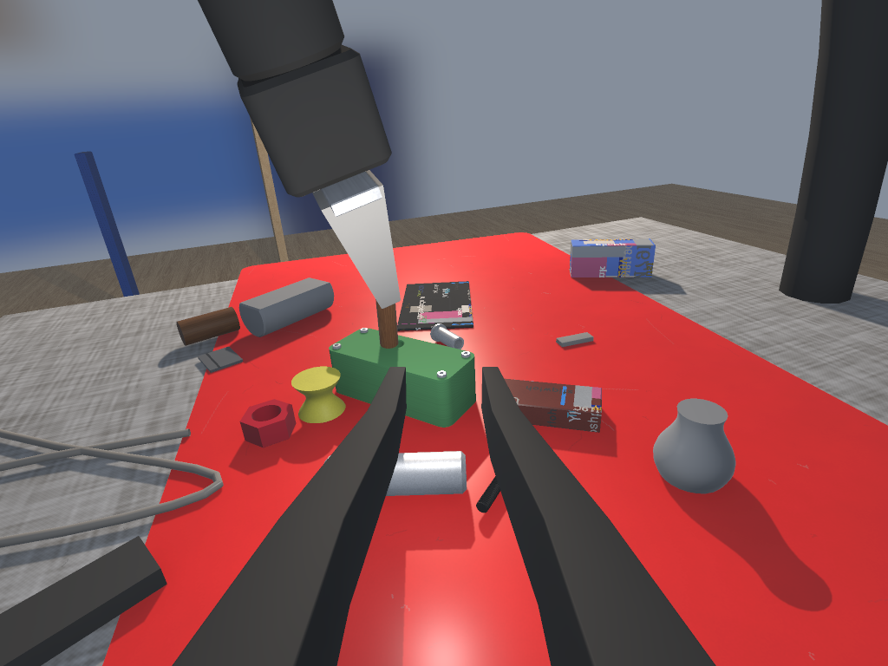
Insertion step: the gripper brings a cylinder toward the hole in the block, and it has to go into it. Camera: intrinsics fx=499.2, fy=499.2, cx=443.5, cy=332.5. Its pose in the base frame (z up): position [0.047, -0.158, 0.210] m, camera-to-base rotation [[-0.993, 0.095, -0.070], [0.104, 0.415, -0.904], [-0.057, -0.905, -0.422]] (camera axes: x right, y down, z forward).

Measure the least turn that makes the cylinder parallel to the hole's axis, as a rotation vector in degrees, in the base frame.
[9, 2, 0]
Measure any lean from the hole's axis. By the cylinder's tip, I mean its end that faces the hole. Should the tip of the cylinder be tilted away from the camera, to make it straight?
No
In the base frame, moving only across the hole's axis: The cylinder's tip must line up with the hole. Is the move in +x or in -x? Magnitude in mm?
3.1 mm -x
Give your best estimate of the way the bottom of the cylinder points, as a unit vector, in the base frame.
[0.03, -0.16, -0.99]
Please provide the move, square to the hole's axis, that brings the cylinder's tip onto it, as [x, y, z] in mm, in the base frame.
[-3.1, -0.5, 0.0]
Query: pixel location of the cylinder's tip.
(389, 343)
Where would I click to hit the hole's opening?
(394, 343)
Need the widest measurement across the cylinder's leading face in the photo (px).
18
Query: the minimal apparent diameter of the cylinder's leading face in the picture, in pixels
10
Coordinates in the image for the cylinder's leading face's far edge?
(388, 338)
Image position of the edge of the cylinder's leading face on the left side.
(380, 344)
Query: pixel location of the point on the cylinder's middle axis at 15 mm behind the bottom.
(387, 323)
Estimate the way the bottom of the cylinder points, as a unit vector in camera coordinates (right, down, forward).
[0.01, 0.83, 0.56]
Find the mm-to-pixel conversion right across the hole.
1.6
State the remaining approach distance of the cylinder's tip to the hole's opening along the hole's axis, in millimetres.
1.1 mm
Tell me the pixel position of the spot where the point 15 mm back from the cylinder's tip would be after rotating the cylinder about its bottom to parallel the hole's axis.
(386, 321)
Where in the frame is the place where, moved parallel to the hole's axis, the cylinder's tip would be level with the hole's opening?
(389, 344)
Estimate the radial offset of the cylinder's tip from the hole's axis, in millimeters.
3.2
